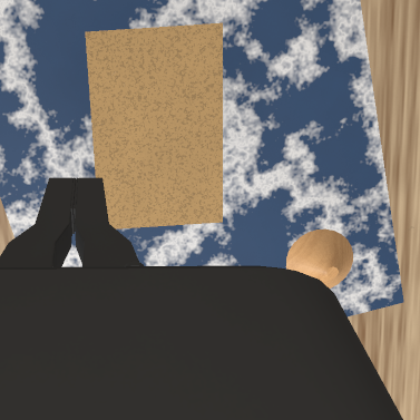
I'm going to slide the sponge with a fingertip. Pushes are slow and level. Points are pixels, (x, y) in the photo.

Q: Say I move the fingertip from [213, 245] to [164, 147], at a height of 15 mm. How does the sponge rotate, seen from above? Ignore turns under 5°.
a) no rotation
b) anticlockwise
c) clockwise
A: a
